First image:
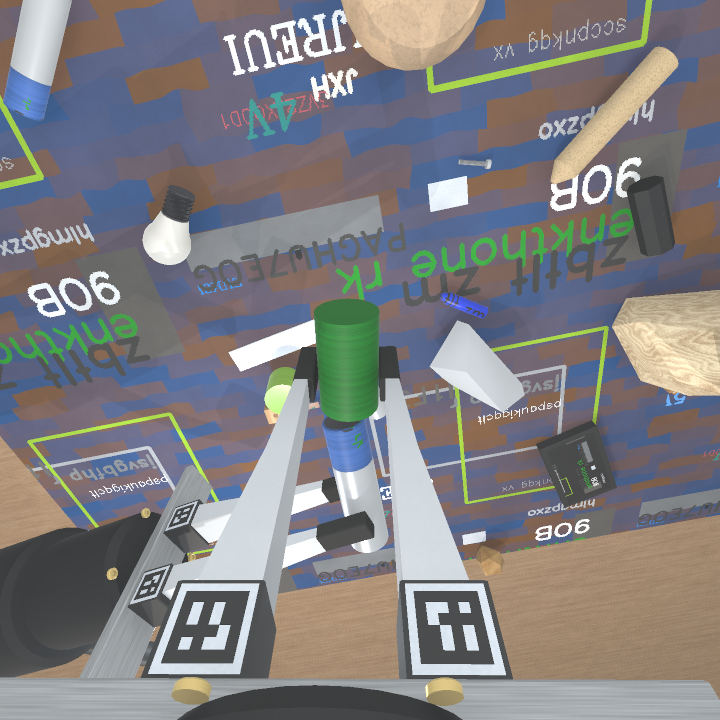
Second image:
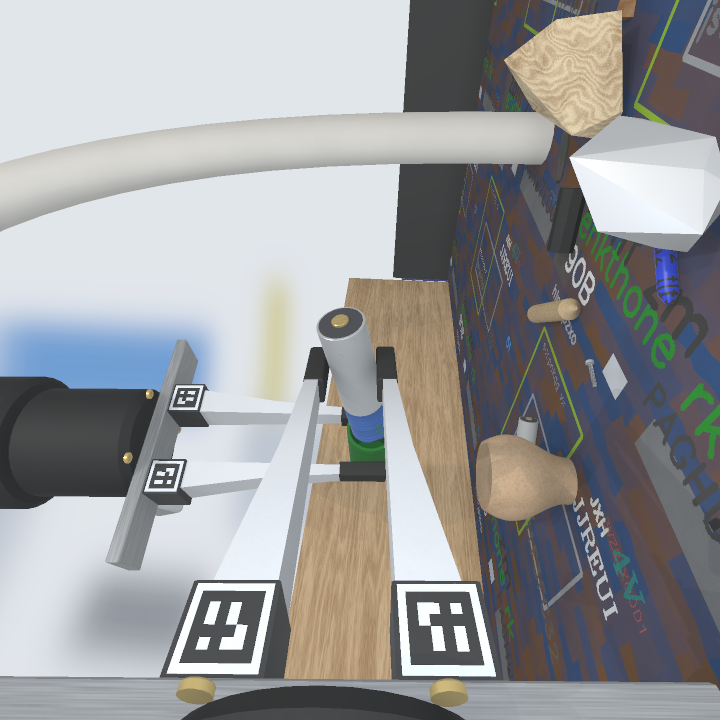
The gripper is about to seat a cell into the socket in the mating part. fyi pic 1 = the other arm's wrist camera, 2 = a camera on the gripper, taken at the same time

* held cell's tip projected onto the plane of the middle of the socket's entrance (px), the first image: (342, 403)
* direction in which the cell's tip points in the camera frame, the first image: [-0.18, -0.92, -0.34]
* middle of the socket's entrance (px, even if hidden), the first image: (349, 403)

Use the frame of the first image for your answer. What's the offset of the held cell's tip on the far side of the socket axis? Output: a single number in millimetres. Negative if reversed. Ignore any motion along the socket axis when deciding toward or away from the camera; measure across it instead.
0.2
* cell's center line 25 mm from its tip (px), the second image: (361, 392)
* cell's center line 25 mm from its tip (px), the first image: (354, 468)
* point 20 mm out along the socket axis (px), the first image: (350, 440)
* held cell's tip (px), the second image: (371, 426)
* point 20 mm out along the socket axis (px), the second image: (370, 408)
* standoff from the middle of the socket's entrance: 8.0 mm
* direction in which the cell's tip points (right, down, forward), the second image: [0.19, 0.69, 0.70]

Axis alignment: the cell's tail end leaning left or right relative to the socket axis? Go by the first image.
right
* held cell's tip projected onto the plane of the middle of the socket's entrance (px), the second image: (371, 433)
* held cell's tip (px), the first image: (343, 418)

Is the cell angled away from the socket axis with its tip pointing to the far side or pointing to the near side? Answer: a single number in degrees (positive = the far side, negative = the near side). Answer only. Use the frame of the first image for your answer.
10

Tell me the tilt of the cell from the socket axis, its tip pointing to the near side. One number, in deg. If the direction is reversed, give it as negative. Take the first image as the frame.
-10
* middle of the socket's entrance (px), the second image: (370, 428)

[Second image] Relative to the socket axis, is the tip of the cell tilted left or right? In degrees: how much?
10° right

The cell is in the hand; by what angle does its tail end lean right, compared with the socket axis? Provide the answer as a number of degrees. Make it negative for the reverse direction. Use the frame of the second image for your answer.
-10
